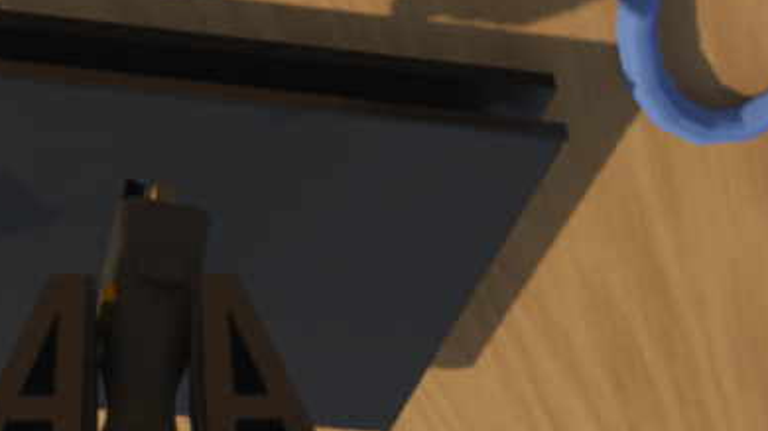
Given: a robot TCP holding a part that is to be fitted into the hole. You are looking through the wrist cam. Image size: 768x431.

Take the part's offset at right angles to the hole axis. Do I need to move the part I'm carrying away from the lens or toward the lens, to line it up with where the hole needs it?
I need to move it away from the lens.
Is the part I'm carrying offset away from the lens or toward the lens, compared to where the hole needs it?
It's offset toward the lens.
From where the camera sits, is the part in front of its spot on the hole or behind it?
in front
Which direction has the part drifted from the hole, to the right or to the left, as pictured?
It has drifted to the right.
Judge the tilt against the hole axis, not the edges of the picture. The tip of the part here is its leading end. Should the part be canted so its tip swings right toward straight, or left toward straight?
Left
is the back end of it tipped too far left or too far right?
left
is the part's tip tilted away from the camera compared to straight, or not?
yes
